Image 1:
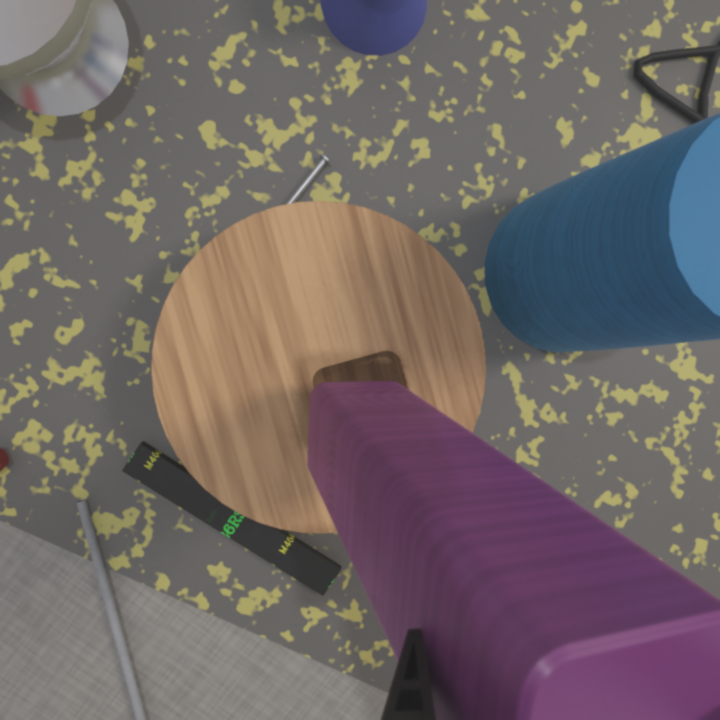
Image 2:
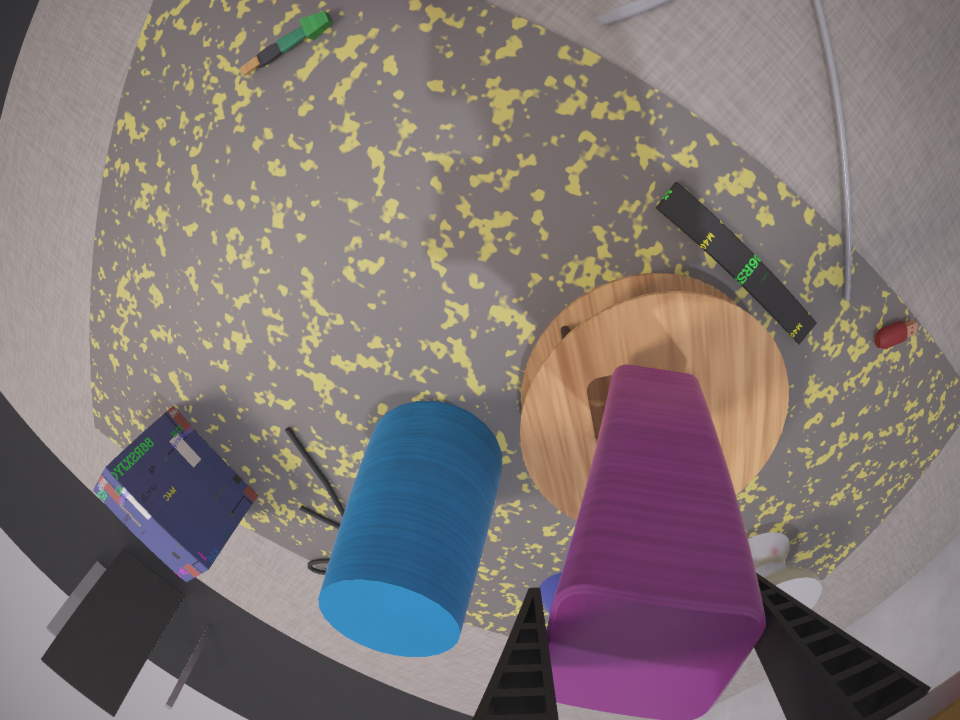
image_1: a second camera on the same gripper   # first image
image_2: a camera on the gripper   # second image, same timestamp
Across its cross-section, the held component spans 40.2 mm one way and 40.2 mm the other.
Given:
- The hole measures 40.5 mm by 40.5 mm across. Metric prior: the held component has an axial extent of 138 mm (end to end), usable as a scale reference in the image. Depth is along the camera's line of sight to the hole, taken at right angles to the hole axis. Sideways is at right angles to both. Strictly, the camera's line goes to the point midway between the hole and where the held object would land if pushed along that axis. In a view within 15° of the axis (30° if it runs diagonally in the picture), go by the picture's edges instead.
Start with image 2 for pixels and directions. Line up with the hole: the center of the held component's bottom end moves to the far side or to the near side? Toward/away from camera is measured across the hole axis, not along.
Far side

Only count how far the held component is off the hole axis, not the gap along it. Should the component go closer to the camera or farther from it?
Farther

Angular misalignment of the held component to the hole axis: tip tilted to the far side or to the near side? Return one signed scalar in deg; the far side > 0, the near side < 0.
14.1

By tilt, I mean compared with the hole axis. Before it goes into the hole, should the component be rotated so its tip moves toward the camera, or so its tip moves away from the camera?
It should be rotated so its tip moves toward the camera.

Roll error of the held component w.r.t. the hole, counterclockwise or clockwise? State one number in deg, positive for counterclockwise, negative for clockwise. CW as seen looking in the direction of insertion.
-17.0

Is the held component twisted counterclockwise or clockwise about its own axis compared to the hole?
Clockwise

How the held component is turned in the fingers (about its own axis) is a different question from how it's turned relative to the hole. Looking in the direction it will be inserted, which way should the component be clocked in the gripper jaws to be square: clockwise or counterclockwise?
Counterclockwise

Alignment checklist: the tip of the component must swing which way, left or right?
left

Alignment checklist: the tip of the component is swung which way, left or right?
right
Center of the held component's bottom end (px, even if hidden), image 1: (355, 427)
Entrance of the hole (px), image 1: (365, 403)
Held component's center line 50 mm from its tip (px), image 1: (401, 481)
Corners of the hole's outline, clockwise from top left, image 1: (308, 371), (397, 347), (420, 434), (333, 458)
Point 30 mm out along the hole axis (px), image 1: (370, 415)
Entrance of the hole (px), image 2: (631, 407)
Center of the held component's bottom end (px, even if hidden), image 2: (650, 410)
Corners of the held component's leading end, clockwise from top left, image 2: (616, 364), (699, 377), (682, 453), (604, 441)
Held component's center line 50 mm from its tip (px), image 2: (651, 462)
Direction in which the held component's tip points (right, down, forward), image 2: [0.32, -0.26, 0.91]
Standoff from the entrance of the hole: 15.4 mm
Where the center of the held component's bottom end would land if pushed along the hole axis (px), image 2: (643, 393)
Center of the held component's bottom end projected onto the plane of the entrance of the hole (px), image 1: (354, 420)

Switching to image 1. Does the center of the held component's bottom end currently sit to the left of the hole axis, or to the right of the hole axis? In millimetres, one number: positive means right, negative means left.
-4.8

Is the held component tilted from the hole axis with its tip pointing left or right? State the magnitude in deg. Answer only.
Left, 14.0°

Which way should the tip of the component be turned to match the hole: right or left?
Right
